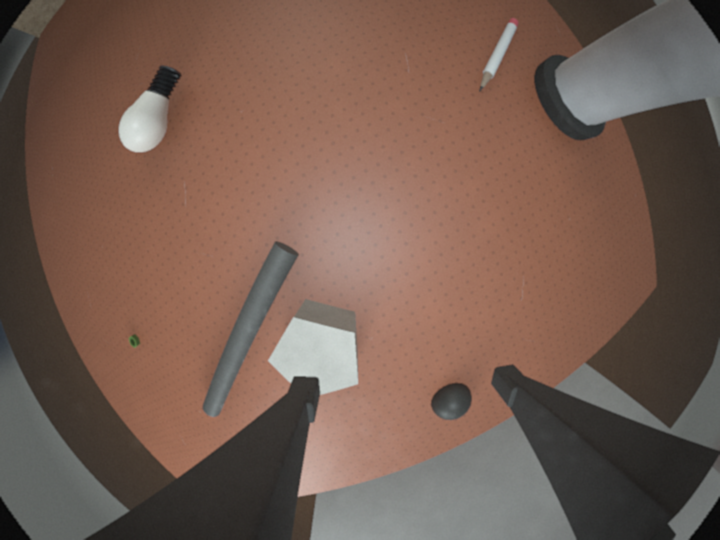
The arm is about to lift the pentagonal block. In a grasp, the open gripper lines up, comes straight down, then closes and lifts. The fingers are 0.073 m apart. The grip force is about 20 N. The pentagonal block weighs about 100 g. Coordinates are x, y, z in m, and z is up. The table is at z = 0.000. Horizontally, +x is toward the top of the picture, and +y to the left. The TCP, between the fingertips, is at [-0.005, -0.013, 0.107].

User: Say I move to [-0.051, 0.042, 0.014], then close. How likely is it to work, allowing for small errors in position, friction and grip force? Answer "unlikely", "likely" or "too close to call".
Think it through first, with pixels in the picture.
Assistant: Open fingertips: [271, 360] and [361, 363]
Their height above the table: 0.014 m
Way in: clear.
The fingers overlap it by 0.027 m from their tips.
Width at the pads: 0.049 m
Once gripped, the pads press on it about 20° from head-on.
Weight: about 100 g
Center of mass: [319, 347], 0.018 m horizontally from the middle of where it's gripped
The pads can hold that.
Answer: likely

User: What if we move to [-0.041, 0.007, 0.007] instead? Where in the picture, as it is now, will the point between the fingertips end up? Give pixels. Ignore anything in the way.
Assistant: [359, 349]

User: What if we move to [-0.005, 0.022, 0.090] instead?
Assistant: [326, 363]
